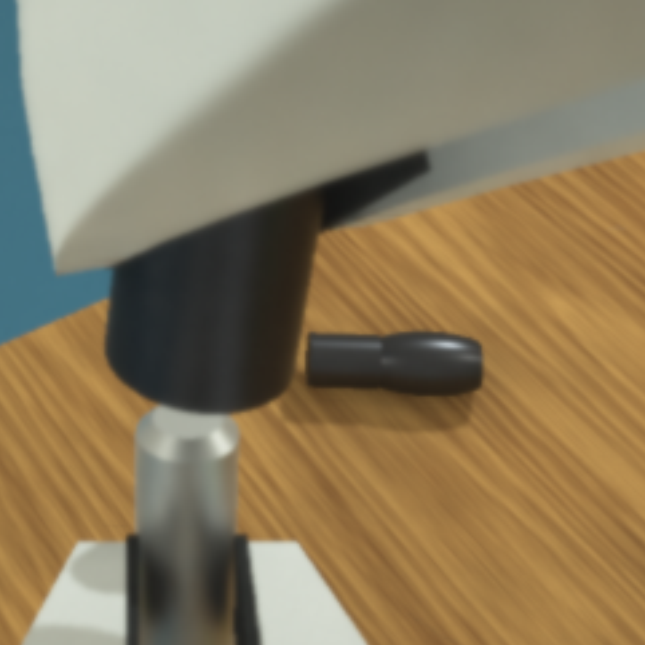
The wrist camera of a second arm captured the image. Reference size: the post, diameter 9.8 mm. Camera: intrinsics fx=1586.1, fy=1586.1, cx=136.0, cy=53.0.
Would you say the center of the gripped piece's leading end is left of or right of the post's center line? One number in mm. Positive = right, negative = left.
1
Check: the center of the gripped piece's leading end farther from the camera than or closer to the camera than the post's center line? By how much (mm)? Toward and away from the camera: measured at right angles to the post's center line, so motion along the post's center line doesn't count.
6 mm closer
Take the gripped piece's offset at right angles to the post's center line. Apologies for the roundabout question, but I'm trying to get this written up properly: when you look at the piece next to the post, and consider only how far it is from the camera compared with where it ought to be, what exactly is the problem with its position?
It's too close to the camera
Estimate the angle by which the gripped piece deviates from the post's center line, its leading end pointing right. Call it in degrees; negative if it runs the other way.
-6
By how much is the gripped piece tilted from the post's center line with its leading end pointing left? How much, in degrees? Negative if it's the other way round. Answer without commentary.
6
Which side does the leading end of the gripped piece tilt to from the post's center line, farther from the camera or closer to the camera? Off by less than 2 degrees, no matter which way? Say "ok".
Farther
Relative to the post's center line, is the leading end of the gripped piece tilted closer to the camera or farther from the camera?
Farther
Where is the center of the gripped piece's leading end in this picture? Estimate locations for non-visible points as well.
(199,356)
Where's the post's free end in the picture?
(187,417)
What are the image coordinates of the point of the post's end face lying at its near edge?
(187,438)
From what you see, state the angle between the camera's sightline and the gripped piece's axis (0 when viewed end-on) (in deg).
55
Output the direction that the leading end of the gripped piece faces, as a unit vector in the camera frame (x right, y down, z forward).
[-0.10, 0.90, 0.41]
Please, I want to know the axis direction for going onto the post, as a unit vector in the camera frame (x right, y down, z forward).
[0.00, 0.93, 0.36]
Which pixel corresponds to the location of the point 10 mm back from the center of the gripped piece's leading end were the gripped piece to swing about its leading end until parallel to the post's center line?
(200,256)
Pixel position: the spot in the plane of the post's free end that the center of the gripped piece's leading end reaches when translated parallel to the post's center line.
(197,458)
